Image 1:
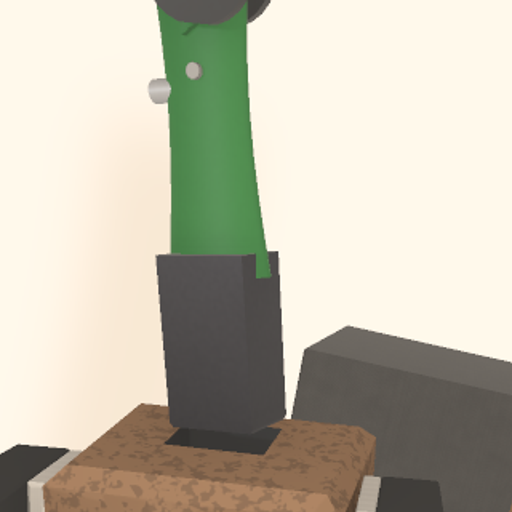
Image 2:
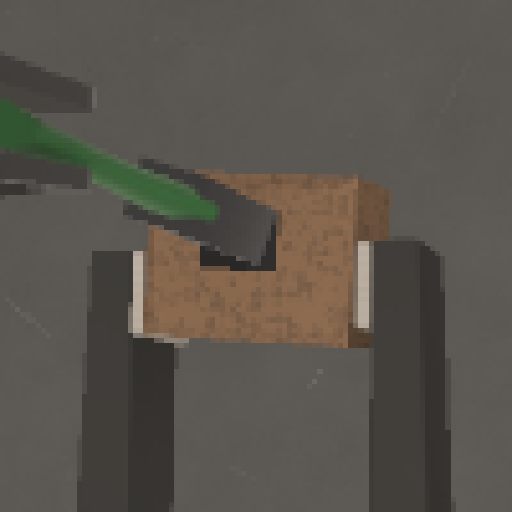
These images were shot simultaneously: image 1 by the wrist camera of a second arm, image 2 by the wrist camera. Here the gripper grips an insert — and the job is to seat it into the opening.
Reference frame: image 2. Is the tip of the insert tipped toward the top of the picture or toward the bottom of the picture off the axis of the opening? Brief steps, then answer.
Tip at (237, 227)
50 mm back along its center line: (58, 150)
If it were straight, that would be at (86, 191)
The difference has a component of 34.7 px toward the top of the picture
At about 7.79 px/mm, that's 34.7 / 7.79 = 4.5 mm
Its tail end leans asin(4.5 / 50) = 5° that way, so its tip points toward the bottom of the picture
=> down

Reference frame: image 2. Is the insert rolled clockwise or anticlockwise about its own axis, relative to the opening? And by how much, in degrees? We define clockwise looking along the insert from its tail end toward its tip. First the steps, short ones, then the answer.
Across its tip, its midline runs from (228, 253) to (245, 202)
Matched to the opening, that would run from (234, 254) to (239, 201)
So it's rolled about 15° clockwise
=> clockwise, 15°

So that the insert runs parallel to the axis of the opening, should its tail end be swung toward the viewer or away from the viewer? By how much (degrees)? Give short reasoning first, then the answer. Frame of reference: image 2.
Tip at (237, 227)
50 mm back along its center line: (58, 150)
If it were straight, that would be at (86, 191)
The difference has a component of 38.0 px away from the viewer
At about 6.95 px/mm, that's 38.0 / 6.95 = 5.5 mm
Its tail end leans asin(5.5 / 50) = 6° that way, so its tip points toward the viewer
=> toward, 6°

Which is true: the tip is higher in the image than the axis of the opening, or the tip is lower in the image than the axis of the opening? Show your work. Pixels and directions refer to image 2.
Tip at (237, 227), opening at (239, 240)
Gap along the axis ≈ 1.2 mm
Pushed straight in, it lands at (239, 228)
Its miss has a component of 11.5 px toward the top of the picture
Scale that way ≈ 6.05 px/mm
Offset = 11.5 / 6.05 = 1.9 mm
=> higher

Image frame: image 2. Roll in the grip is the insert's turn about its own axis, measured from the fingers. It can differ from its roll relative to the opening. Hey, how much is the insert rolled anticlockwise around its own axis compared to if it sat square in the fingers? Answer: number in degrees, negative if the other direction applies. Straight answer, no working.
-14
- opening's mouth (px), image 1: (224, 436)
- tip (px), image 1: (229, 423)
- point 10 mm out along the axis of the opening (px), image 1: (223, 365)
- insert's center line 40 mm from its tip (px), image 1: (208, 111)
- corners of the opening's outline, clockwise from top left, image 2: (202, 208), (279, 211), (275, 272), (199, 268)
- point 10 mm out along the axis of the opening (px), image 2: (214, 234)
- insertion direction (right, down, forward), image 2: [0.26, -0.04, 0.96]
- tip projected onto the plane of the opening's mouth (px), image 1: (229, 431)

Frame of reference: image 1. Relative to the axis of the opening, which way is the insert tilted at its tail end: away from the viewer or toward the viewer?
away
